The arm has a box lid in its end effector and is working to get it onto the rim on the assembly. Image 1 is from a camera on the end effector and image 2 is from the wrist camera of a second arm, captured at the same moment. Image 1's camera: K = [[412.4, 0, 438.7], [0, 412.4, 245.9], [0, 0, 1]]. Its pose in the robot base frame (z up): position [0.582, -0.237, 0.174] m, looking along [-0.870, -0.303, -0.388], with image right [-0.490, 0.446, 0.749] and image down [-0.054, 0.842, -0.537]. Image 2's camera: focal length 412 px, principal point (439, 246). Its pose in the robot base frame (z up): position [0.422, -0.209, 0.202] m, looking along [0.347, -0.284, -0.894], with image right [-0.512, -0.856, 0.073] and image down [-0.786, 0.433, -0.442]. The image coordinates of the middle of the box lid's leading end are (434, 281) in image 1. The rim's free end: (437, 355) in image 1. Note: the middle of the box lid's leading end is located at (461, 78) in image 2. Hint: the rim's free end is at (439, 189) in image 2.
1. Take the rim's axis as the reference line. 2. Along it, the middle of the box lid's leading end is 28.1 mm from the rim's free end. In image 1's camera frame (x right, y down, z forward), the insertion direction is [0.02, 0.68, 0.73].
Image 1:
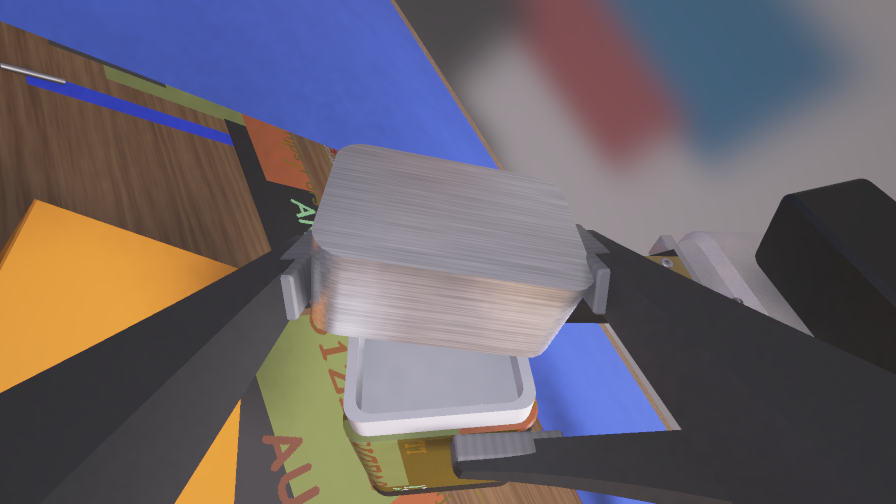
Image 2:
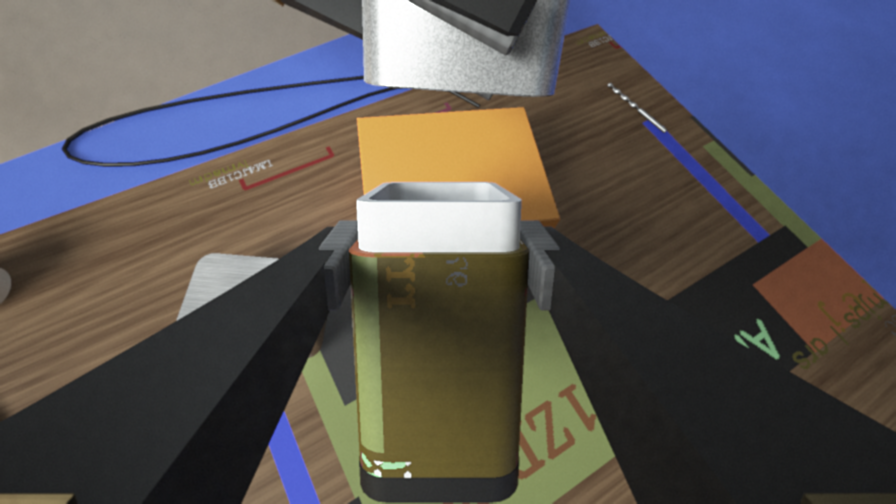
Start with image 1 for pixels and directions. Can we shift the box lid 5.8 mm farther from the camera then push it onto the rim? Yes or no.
No. That move goes the wrong way. Tilt the box lid's rear end 13.7° left and 3.8° closer to the camera, pivoting on its leading end. Twist it 4.4° counterclockwise, as seen from its rear end. Move the box lid 5.8 mm closer to the camera. Then push it straight on.
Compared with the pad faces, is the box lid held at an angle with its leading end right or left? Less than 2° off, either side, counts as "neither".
left
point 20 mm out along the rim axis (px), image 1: (435, 318)
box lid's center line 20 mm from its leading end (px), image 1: (452, 223)
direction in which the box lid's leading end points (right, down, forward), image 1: [-0.22, 0.71, 0.66]
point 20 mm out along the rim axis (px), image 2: (439, 112)
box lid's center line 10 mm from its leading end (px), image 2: (465, 34)
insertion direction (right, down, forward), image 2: [0.00, 0.97, 0.23]
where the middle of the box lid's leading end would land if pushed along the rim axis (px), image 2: (460, 189)
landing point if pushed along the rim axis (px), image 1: (436, 337)
